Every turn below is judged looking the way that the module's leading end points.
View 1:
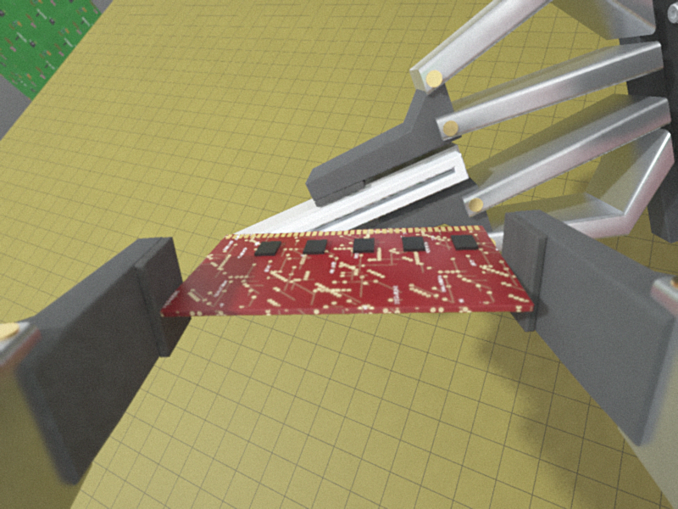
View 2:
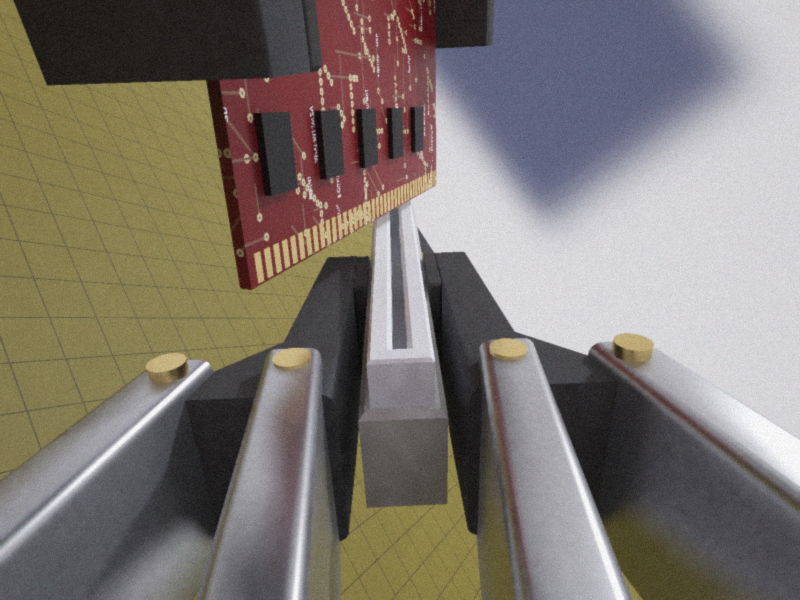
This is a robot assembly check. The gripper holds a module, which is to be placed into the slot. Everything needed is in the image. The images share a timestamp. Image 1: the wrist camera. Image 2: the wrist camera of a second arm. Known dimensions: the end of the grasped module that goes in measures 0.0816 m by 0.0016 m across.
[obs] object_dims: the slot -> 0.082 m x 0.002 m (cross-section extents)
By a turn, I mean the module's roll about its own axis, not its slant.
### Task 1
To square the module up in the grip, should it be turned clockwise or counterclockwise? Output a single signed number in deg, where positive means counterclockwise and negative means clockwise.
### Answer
-0.1
